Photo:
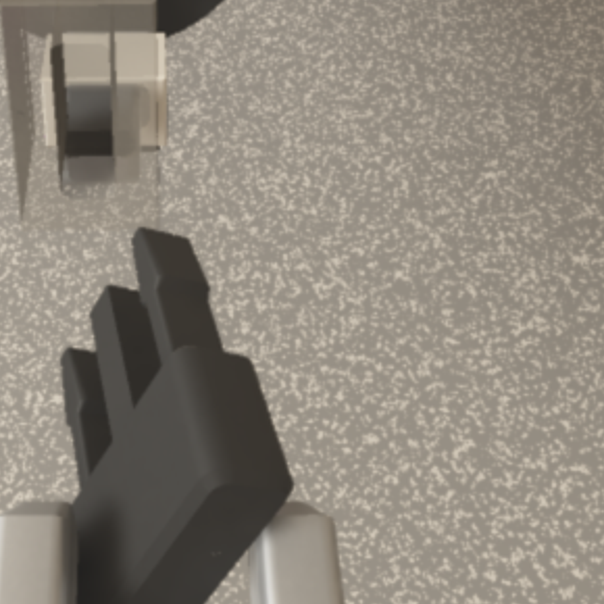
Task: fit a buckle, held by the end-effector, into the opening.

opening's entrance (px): x=83, y=124
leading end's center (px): x=122, y=300
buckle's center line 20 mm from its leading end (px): x=154, y=442
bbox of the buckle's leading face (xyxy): [58, 225, 190, 368]
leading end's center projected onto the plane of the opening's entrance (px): x=125, y=156
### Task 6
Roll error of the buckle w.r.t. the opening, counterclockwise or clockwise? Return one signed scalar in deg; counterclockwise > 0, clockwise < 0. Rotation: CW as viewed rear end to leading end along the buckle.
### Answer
-27
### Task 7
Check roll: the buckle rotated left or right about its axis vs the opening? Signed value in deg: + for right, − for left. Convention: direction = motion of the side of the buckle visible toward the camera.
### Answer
27
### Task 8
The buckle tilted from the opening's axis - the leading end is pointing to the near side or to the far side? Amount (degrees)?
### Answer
1 degree to the near side
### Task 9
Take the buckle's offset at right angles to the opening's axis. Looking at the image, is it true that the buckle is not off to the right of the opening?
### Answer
No
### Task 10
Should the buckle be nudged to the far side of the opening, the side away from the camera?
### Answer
No
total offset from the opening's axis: 8 mm
